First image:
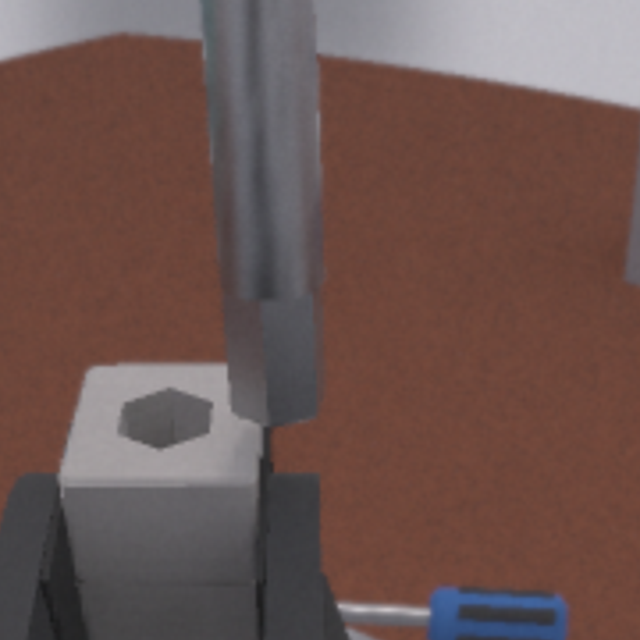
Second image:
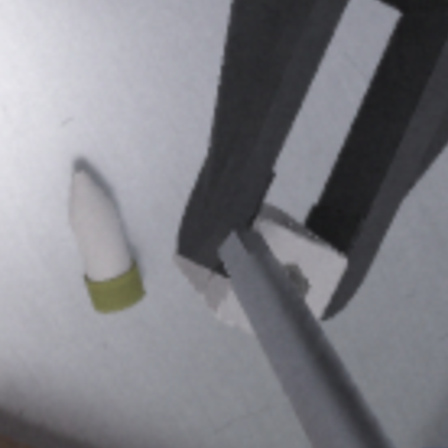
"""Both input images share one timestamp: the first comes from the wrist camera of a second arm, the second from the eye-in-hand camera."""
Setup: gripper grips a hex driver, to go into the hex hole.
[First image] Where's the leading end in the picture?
(279, 408)
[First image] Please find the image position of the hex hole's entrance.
(165, 417)
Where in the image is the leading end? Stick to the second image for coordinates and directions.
(242, 251)
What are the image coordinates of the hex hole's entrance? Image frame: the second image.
(283, 288)
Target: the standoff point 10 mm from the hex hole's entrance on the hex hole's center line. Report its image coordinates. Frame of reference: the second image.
(303, 307)
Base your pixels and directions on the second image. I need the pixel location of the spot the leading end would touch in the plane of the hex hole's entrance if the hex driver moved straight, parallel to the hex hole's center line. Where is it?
(238, 246)
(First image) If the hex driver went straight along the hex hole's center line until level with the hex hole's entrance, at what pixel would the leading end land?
(279, 438)
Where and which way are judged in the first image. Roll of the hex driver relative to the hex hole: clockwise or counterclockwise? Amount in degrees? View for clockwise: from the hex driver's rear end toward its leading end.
Clockwise, 10 degrees
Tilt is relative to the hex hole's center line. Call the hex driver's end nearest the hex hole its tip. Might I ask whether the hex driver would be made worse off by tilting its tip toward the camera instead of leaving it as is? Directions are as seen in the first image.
Yes
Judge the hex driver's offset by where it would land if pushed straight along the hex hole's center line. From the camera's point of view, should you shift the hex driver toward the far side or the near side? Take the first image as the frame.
The far side
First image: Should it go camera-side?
No.
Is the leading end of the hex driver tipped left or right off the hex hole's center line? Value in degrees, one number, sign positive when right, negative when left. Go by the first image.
1
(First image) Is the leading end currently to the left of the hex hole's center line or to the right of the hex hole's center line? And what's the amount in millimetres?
Right, 8.6 mm
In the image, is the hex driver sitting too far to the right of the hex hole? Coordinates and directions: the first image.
Yes
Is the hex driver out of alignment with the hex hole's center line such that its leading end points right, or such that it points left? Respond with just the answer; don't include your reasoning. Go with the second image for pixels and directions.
Right
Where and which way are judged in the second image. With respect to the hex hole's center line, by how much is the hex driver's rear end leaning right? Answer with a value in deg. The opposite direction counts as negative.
-2
